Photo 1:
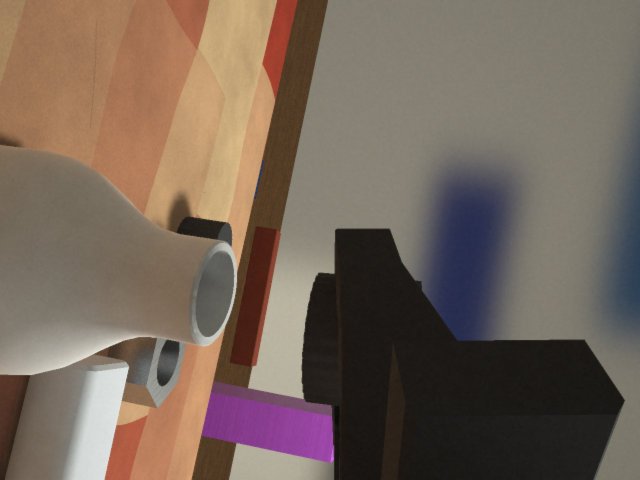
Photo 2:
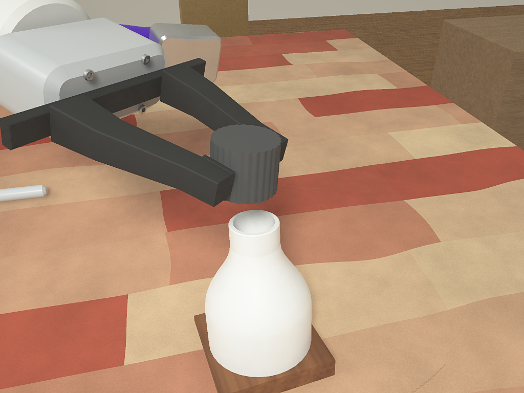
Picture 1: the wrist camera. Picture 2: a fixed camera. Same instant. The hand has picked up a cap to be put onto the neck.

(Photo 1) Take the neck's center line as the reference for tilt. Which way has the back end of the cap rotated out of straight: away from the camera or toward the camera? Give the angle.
Away from the camera, 4°
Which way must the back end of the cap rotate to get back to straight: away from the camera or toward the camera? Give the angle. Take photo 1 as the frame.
Toward the camera, 4°
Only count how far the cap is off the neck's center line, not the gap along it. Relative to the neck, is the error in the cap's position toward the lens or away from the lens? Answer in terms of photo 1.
Away from the lens
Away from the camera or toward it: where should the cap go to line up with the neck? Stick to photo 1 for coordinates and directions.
Toward it
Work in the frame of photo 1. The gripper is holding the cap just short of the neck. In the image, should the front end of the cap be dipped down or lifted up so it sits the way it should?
up
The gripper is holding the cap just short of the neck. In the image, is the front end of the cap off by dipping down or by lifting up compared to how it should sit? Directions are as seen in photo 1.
down
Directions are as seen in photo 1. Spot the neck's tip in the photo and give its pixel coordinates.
(216, 293)
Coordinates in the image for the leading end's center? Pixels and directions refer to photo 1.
(314, 336)
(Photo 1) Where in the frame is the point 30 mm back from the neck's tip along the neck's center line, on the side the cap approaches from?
(345, 316)
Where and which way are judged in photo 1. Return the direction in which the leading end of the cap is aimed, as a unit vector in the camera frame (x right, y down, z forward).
[-0.99, -0.07, 0.15]
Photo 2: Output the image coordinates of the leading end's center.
(243, 186)
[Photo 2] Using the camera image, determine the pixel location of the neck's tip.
(253, 221)
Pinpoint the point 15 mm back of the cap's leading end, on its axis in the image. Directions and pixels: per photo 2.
(245, 155)
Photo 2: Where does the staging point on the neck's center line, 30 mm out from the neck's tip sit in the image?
(250, 163)
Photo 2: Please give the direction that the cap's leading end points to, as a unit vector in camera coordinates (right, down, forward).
[-0.06, 0.86, 0.51]
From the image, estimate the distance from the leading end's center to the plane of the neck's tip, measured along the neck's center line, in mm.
22.5
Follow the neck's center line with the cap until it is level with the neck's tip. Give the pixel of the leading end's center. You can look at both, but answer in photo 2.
(246, 231)
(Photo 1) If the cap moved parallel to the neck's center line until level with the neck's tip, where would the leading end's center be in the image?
(222, 319)
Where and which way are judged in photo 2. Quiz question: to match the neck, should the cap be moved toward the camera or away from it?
Away from it
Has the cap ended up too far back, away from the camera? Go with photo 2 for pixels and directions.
No
